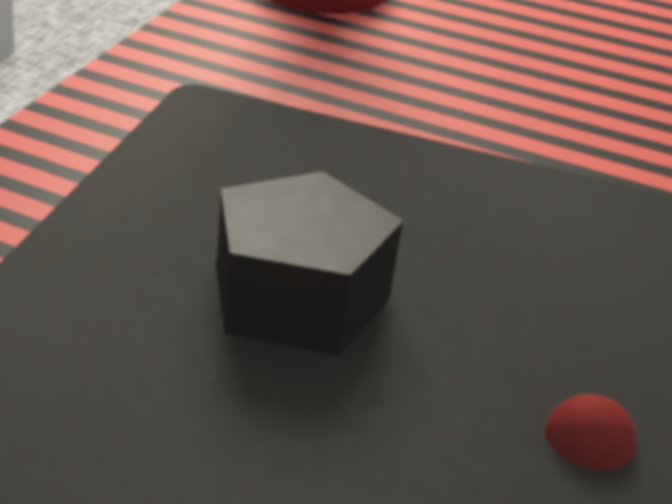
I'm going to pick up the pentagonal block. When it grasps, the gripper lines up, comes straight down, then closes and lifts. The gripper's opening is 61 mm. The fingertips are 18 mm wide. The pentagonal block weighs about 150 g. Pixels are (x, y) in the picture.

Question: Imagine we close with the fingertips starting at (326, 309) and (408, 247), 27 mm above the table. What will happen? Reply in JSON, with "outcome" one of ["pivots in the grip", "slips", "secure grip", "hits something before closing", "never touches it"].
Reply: {"outcome": "secure grip"}
